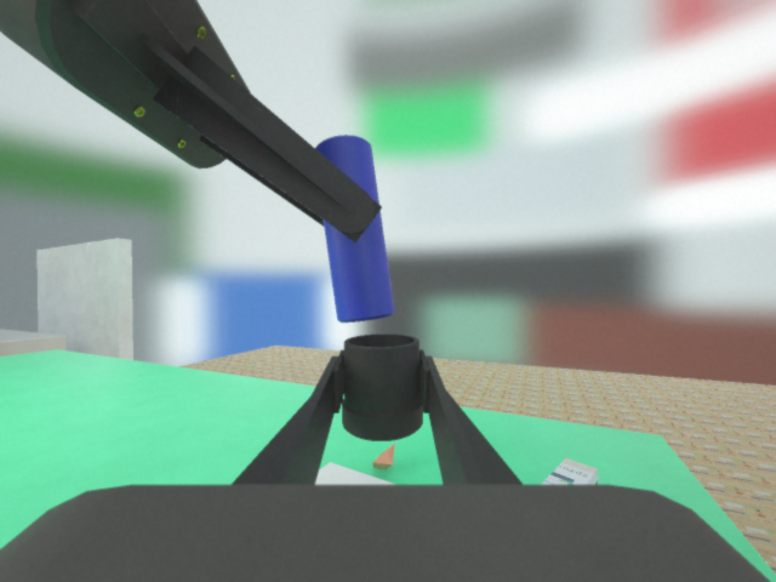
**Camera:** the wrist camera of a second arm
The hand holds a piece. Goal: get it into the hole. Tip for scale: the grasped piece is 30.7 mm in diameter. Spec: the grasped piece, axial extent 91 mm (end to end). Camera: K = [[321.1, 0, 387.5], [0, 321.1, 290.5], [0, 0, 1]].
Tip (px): (366,318)
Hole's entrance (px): (381,340)
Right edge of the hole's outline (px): (414,339)
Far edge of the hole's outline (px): (380,334)
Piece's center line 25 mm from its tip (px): (359,271)
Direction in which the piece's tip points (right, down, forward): [0.14, 0.99, 0.00]
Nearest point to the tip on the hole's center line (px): (381,318)
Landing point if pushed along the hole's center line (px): (366,339)

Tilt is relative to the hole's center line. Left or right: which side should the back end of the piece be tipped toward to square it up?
Right

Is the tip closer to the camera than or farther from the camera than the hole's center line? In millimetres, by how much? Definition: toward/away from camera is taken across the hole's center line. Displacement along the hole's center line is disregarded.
Unclear from this view: somewhere between 7 mm closer and 7 mm farther. A closer look or another angle would help.

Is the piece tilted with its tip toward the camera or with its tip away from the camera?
It's tilted 3° with its tip toward the camera.

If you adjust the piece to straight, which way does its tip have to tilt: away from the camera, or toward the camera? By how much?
Away from the camera, 3 degrees
